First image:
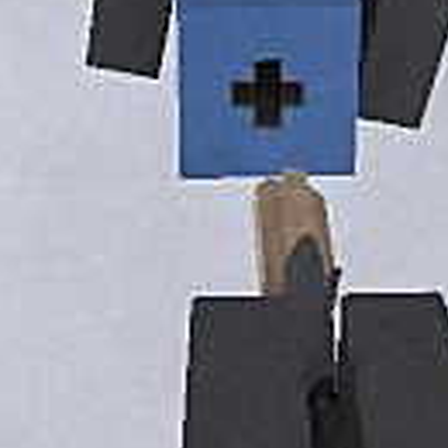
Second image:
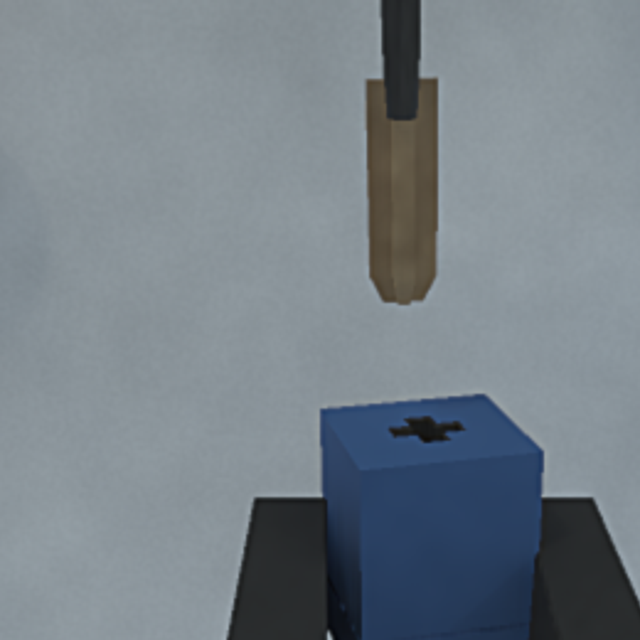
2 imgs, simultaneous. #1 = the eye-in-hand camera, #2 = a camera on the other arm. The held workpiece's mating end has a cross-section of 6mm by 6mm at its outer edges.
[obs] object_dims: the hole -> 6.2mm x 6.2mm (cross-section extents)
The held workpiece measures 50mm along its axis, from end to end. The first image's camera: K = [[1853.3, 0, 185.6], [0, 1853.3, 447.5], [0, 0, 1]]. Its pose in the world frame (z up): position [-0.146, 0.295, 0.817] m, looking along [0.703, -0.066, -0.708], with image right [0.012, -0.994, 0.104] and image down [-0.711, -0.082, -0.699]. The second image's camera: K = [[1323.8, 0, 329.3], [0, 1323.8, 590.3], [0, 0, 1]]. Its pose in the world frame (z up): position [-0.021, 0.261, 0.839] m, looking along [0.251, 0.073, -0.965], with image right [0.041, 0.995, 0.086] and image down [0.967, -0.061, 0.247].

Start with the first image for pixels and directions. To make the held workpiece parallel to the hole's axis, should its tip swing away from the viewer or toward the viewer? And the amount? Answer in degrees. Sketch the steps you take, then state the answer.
Tip at (286, 187)
30 mm back along its center line: (308, 375)
If it were straight, that would be at (309, 360)
The difference has a component of 14.9 px away from the viewer
At about 11.6 px/mm, that's 14.9 / 11.6 = 1.3 mm
Its back end leans asin(1.3 / 30) = 2° that way, so its tip points toward the viewer
Answer: Away, 2°

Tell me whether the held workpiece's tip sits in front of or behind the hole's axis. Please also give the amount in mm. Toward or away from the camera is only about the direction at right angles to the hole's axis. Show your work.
The first image: tip at (286, 187), hole at (268, 94)
The second image: tip at (403, 301), hole at (426, 429)
Let g be the gap along the axis, d the offset away from the first image's camera, and s the offset to the right in the first image
s ≈ 0.6 mm
In the first image it looks 8.1 mm out along the axis: 0.38 g + 0.92 d = 8.1
In the second image it looks 11.4 mm out along the axis: 0.94 g + 0.31 d - 0.14 s = 11.4
Solving: g = 10.8 mm, d = 4.4 mm
Answer: Behind, 4.4 mm

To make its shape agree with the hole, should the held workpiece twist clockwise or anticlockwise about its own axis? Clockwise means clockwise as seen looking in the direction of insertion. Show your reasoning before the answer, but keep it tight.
Across its tip, its midline runs from (266, 183) to (306, 190)
Matched to the hole, that would run from (266, 187) to (307, 186)
So it's rolled about 12° clockwise
Answer: Anticlockwise
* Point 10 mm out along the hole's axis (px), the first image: (273, 139)
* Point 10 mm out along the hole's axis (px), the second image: (428, 320)
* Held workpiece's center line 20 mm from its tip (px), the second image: (401, 60)
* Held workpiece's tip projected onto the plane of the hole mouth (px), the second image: (402, 415)
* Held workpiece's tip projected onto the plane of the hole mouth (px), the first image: (280, 137)
